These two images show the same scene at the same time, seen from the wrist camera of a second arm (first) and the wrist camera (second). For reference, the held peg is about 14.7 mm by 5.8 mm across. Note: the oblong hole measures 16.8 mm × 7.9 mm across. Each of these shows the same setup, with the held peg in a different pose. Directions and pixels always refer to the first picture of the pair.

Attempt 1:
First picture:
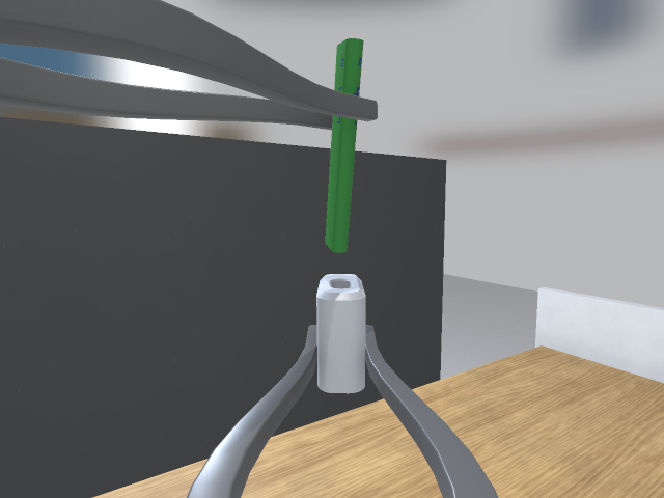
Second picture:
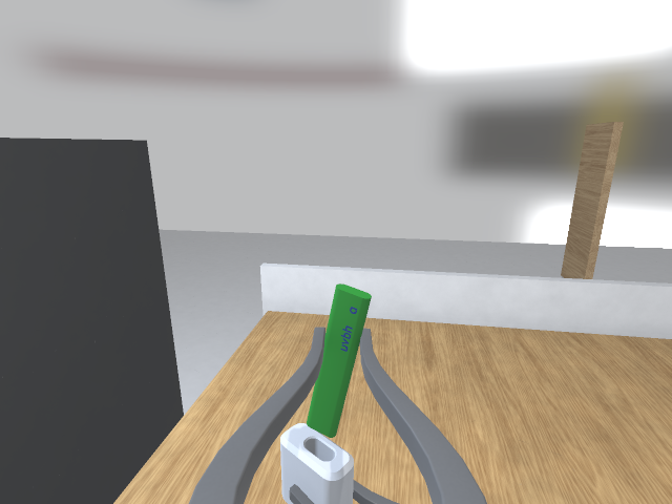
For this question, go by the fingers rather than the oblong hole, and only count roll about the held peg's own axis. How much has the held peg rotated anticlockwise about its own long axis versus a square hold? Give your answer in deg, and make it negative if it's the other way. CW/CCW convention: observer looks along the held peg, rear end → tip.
-22.6

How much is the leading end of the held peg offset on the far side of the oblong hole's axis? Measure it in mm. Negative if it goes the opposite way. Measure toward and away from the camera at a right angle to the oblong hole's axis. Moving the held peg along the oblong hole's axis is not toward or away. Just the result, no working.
-3

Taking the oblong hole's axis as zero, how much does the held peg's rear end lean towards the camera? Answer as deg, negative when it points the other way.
10.0

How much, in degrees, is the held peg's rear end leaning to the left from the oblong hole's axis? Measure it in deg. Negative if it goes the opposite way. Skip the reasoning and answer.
-4.2

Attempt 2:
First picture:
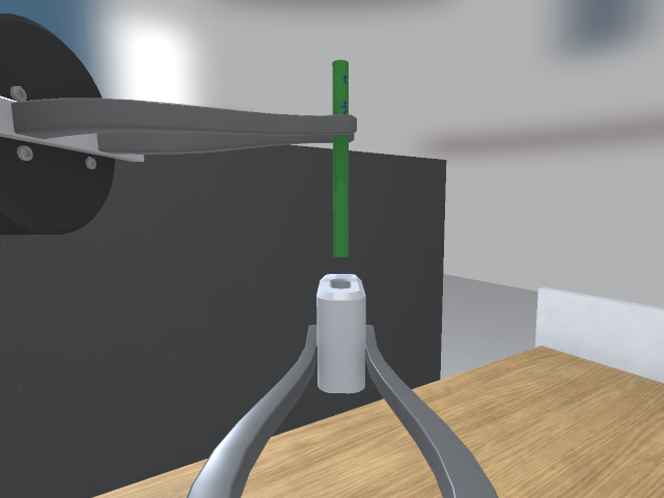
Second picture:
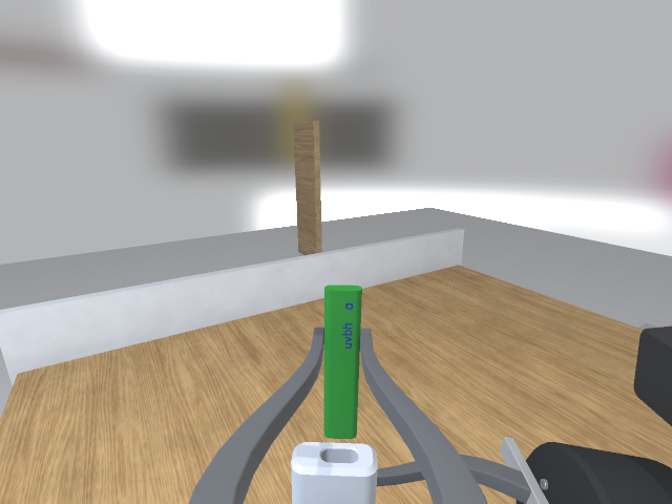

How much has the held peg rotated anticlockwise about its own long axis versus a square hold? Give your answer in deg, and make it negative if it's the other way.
0.0

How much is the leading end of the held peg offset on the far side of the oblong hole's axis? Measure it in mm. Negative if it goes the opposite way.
0

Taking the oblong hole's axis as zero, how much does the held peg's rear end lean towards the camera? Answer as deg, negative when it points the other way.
0.0

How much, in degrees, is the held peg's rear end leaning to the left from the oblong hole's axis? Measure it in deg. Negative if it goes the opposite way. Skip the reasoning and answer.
0.0

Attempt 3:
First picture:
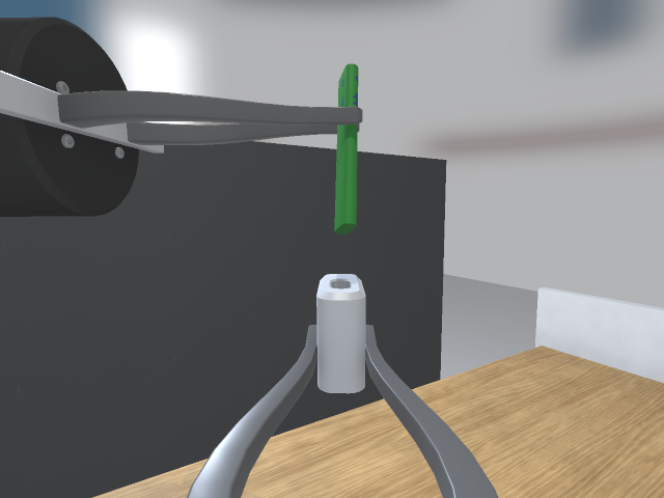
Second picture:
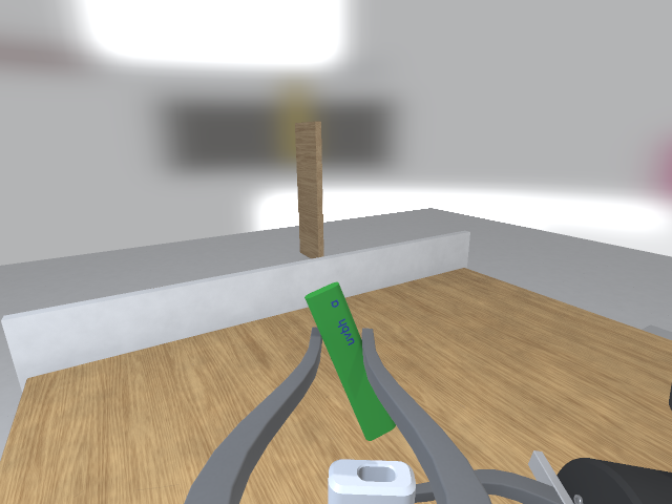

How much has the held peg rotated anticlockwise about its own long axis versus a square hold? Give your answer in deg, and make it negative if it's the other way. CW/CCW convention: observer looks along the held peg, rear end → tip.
16.0

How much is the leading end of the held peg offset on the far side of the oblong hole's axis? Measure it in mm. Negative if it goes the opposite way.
-1

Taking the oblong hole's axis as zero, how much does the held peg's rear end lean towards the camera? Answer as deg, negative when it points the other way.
-21.9

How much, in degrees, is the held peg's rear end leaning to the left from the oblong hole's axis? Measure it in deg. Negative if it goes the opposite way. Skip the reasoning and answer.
-1.4

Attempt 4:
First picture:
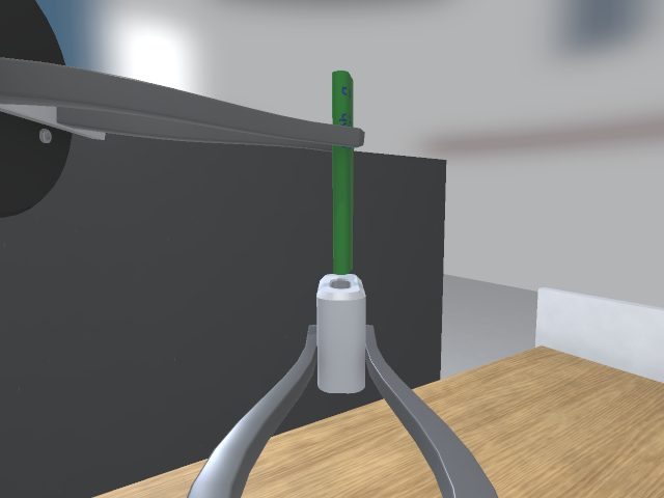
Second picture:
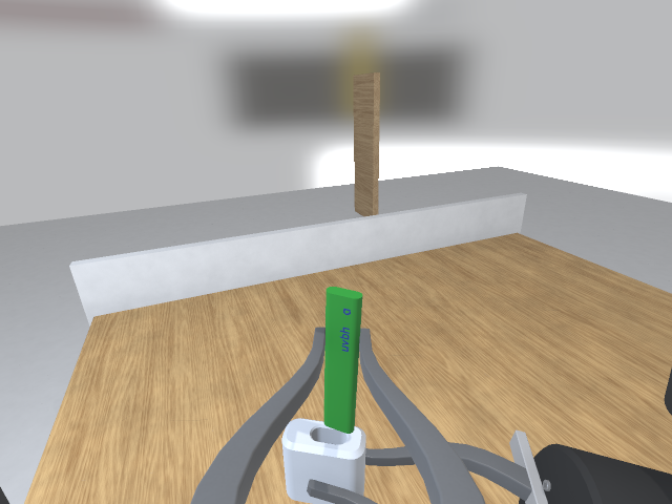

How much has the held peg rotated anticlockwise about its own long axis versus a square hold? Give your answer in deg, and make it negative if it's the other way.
-20.8

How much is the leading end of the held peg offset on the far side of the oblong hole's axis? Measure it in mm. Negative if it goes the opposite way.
-5

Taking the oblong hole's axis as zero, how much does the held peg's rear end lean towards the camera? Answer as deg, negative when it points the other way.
1.9

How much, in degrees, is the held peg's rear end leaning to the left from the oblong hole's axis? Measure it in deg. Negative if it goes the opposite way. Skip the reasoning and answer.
0.0
